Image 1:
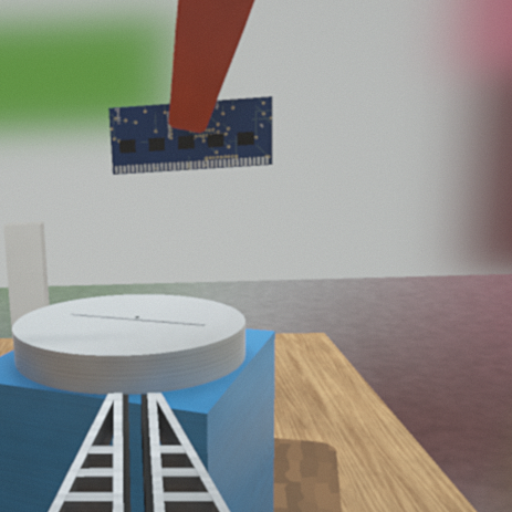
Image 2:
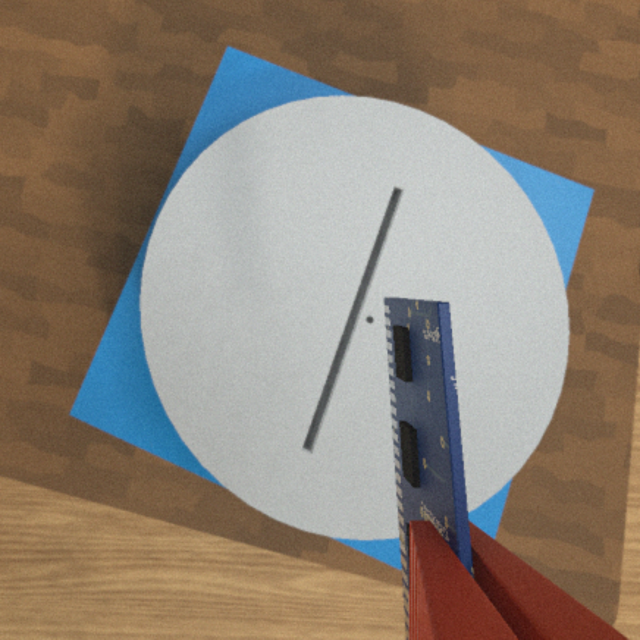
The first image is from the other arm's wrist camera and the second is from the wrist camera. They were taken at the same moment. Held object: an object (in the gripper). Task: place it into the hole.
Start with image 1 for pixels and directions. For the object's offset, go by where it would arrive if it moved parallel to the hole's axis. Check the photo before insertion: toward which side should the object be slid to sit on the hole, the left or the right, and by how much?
The left, 31.1 mm
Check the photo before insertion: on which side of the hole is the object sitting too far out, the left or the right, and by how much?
The right, 31.1 mm
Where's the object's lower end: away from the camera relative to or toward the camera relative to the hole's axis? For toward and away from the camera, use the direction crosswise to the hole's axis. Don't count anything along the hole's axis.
Toward
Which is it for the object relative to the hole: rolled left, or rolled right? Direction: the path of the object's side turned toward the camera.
Right
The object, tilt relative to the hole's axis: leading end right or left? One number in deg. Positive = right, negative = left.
+1
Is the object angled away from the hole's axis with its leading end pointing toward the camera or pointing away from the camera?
Away
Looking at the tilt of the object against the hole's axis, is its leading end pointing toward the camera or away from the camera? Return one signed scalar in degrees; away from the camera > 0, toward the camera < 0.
+2
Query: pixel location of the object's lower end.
[191, 169]
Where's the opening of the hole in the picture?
[133, 319]
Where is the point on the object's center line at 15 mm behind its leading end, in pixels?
[190, 137]
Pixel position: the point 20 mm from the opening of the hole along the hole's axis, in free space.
[132, 282]
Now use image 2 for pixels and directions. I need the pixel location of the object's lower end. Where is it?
[404, 544]
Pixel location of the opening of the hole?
[354, 313]
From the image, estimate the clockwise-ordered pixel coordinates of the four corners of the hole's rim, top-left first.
[393, 189], [401, 192], [312, 448], [304, 444]
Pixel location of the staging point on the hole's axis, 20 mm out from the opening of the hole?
[372, 318]
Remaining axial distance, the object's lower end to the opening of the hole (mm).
76.8 mm
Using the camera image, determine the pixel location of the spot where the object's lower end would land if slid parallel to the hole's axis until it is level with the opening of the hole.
[321, 431]
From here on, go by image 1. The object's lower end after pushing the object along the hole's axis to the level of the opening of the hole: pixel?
[194, 323]
